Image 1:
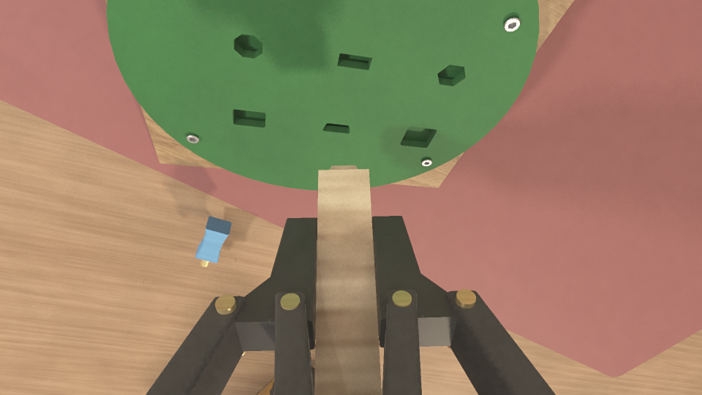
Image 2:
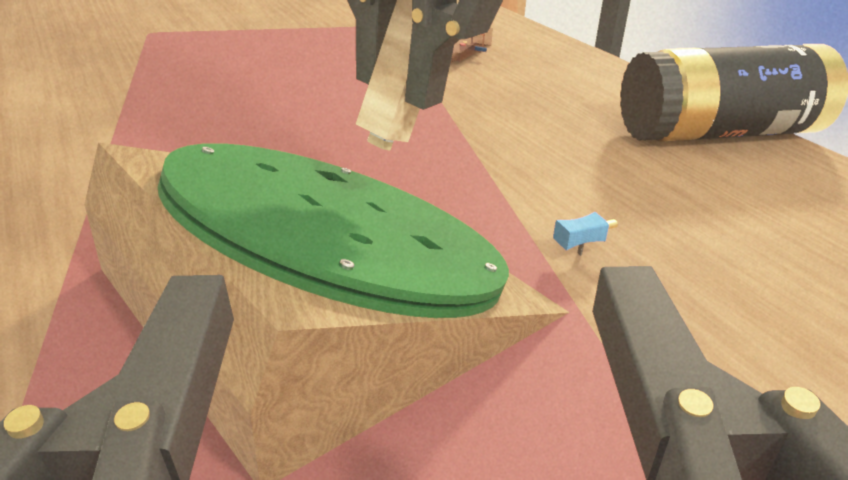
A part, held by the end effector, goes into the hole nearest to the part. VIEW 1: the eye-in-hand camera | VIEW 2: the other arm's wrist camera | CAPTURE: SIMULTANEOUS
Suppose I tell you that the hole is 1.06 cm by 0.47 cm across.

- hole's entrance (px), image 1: (337, 128)
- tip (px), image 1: (343, 169)
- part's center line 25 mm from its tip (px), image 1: (345, 236)
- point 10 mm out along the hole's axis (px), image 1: (337, 149)
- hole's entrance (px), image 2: (375, 206)
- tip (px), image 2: (377, 145)
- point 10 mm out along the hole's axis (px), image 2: (383, 184)
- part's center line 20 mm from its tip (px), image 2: (394, 97)
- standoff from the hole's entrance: 25.5 mm
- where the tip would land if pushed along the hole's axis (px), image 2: (357, 204)
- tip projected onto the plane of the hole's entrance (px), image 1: (342, 111)
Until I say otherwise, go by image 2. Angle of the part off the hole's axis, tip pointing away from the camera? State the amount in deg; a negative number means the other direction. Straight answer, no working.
0.0
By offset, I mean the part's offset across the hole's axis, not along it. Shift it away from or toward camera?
Away
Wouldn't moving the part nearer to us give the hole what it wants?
No
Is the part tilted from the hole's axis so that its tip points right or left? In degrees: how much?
0.0°
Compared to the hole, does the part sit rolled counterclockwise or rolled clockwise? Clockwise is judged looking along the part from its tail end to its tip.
counterclockwise
